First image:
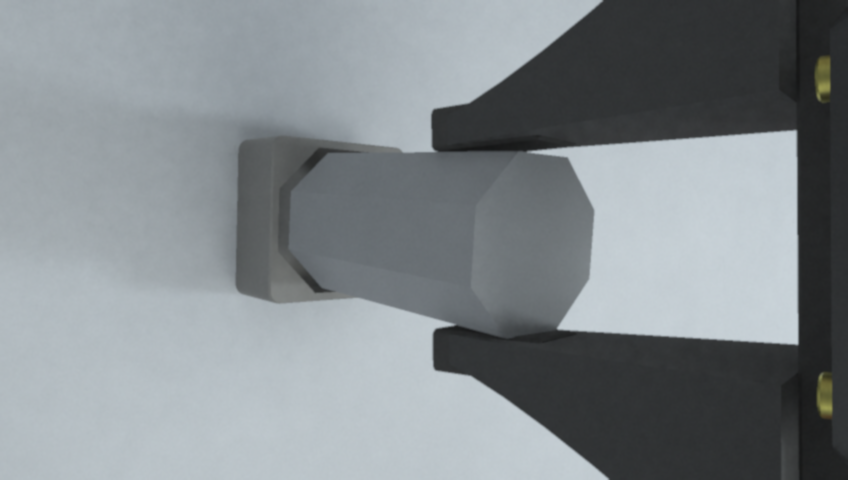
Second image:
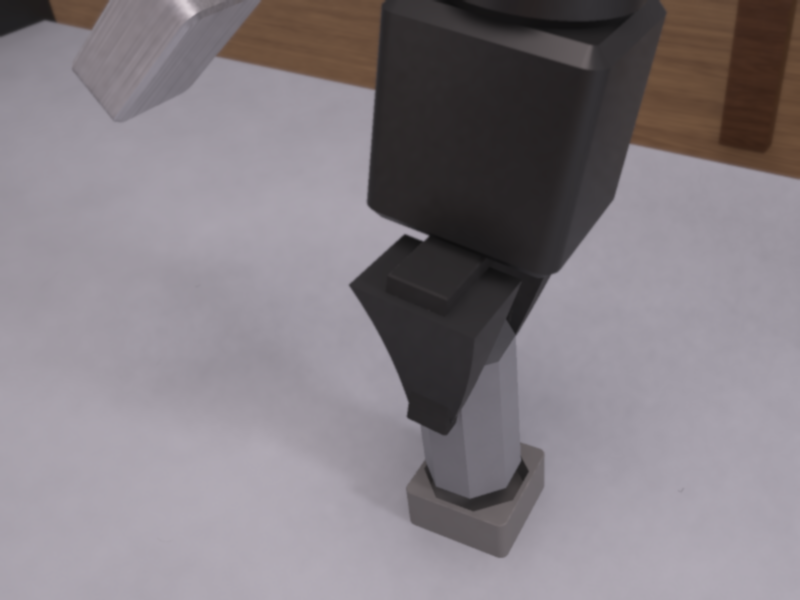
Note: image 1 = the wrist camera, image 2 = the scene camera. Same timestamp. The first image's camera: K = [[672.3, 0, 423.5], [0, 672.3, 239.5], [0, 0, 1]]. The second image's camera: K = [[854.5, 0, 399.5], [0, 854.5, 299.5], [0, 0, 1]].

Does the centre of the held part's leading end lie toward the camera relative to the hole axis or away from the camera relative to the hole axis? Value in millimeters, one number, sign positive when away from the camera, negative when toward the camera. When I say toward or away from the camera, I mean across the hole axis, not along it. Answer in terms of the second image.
0.7

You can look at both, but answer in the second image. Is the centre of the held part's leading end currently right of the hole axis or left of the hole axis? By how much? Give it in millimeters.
Left, 1.0 mm

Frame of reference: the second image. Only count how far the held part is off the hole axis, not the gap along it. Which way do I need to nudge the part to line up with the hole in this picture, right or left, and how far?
Right, 1.0 mm

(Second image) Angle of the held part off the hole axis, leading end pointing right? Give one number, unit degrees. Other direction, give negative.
1

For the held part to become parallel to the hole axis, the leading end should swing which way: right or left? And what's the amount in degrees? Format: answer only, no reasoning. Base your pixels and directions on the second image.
Left, 1 degree

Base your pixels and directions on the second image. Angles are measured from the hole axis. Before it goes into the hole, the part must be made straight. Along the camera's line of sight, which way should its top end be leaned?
Away from the camera

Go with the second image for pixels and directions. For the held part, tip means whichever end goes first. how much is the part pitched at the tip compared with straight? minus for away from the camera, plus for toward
-2°
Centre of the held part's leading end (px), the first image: (348, 221)
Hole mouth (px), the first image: (342, 221)
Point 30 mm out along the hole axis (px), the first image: (422, 226)
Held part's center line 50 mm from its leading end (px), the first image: (503, 241)
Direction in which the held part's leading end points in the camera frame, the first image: [-0.65, -0.09, 0.76]
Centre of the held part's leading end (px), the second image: (472, 460)
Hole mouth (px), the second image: (476, 469)
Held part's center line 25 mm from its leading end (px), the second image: (468, 410)
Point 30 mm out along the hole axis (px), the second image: (472, 408)
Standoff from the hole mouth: 4.3 mm
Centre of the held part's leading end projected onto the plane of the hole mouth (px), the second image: (473, 468)
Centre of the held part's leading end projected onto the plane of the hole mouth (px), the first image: (338, 220)

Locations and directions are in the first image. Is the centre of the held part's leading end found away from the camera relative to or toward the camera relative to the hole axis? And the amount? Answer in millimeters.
Toward, 1.2 mm

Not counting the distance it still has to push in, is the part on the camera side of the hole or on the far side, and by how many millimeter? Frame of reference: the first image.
On the camera side, 1.2 mm.
